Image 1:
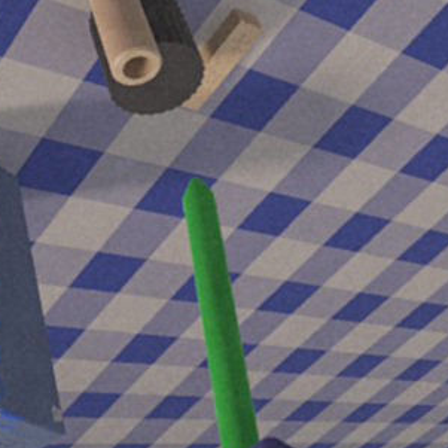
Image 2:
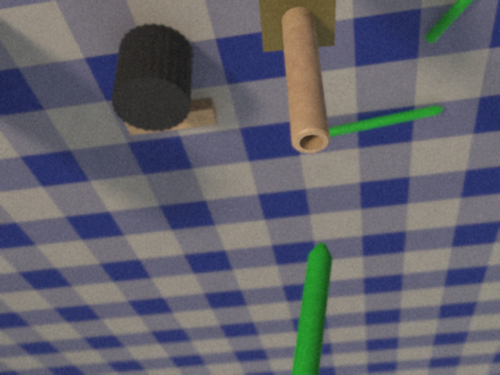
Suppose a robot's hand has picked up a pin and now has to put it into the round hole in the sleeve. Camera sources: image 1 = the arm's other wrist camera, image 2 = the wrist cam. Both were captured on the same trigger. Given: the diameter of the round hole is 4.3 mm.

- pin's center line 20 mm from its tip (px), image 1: (222,334)
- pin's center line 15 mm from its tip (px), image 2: (311,327)
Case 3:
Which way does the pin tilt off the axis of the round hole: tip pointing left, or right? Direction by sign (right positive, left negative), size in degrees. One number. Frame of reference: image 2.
12
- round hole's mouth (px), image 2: (311,142)
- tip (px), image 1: (195,180)
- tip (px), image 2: (322,244)
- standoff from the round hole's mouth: 20.0 mm
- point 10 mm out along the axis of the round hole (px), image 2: (315,186)
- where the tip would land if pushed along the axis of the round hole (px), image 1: (156,74)
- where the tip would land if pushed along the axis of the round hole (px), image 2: (312,153)
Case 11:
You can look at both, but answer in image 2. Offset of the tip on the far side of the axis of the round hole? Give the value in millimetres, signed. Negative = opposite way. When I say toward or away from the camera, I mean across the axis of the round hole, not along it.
3.2
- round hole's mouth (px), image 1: (137,67)
